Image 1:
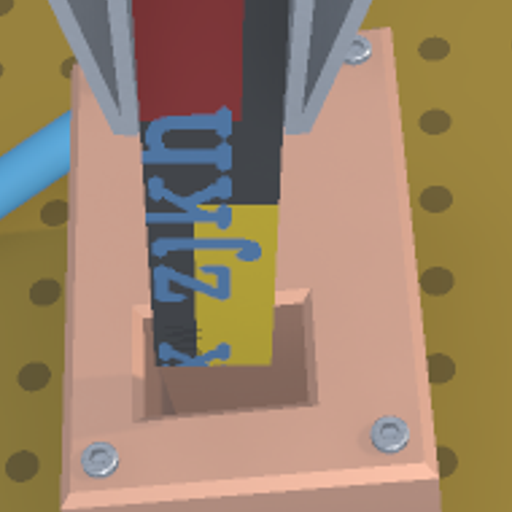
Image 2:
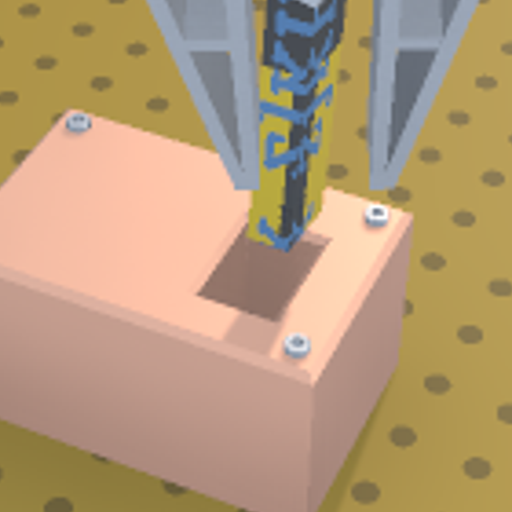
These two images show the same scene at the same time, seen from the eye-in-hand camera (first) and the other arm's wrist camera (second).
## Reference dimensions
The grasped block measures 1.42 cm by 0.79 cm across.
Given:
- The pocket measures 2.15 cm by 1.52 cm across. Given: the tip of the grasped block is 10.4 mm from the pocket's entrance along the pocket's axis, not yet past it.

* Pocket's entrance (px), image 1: [222, 354]
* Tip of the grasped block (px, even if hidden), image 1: [212, 342]
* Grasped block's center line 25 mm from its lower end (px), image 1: [212, 226]
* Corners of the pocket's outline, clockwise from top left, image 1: [141, 313], [301, 297], [307, 397], [141, 412]
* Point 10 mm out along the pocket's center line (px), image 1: [211, 313]
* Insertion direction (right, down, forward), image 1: [0.16, 0.52, 0.84]
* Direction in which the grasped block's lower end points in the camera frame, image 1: [0.02, 0.53, 0.85]
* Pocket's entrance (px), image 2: [260, 264]
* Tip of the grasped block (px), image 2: [284, 228]
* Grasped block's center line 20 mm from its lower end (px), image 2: [294, 130]
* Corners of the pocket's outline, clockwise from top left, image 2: [247, 216], [322, 240], [274, 316], [196, 290]
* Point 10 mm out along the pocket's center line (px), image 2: [261, 223]
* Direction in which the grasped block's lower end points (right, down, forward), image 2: [-0.09, 0.76, 0.64]
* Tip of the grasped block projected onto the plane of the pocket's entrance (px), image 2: [283, 271]
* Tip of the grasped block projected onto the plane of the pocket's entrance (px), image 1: [224, 383]
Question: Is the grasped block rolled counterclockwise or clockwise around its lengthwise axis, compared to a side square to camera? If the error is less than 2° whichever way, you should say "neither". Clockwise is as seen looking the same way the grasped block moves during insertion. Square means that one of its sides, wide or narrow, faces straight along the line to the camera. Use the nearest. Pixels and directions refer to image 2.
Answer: Clockwise
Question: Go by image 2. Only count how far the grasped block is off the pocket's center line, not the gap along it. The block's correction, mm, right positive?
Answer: -4.2 mm
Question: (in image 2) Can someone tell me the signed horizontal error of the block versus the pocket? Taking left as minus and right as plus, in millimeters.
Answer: +4.2 mm
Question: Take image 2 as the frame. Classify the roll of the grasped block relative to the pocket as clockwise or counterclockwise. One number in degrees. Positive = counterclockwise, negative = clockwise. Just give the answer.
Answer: -1.1
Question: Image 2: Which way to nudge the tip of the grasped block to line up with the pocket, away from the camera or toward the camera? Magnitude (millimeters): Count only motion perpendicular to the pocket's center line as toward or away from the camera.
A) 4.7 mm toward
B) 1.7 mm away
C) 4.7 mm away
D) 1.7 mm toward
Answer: B
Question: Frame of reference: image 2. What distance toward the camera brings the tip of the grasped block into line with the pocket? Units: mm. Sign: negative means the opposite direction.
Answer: -1.7
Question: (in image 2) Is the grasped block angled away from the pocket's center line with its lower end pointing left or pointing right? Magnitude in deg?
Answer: 3.3° left
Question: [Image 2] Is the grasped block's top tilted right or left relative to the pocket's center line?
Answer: Right
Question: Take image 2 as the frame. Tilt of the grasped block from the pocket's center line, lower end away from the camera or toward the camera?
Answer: Toward
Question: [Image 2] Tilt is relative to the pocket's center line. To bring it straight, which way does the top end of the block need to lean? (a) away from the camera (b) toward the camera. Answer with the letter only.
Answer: b
